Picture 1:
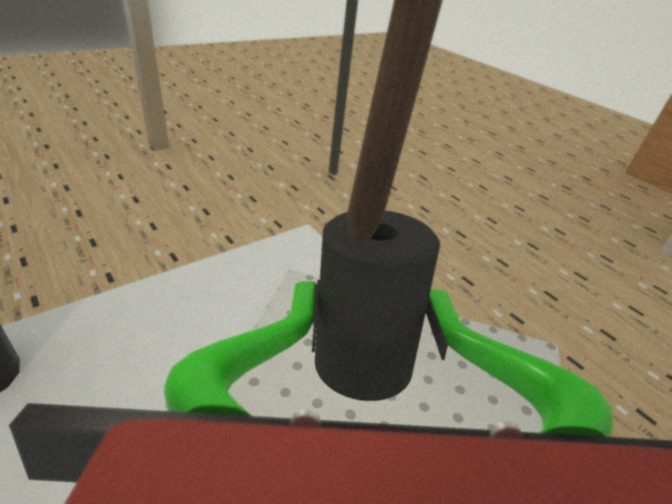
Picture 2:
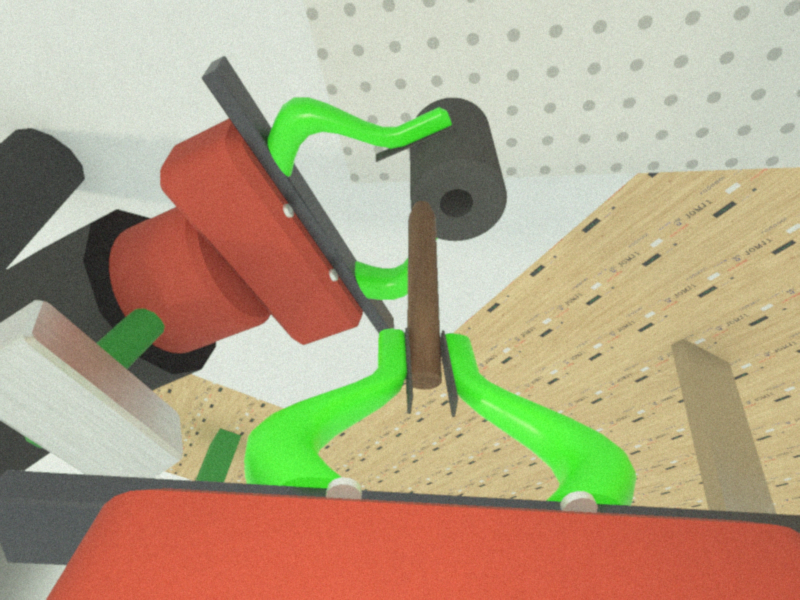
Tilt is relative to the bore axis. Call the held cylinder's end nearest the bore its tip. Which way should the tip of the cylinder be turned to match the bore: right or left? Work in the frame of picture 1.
Right

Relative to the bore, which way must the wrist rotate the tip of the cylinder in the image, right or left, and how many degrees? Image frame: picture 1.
Right, 7 degrees

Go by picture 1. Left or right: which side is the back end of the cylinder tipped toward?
Right

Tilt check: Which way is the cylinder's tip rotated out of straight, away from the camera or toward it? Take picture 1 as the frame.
The tip is rotated 3° away from the camera.

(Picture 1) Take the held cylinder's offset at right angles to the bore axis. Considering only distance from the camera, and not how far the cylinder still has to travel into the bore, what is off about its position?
It is too close to the camera

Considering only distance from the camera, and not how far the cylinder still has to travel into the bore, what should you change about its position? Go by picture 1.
Move it farther from the camera

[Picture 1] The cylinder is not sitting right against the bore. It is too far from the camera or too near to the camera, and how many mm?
Too near to the camera, by 11.0 mm.

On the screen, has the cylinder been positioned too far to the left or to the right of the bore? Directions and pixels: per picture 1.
It has been positioned too far to the left.
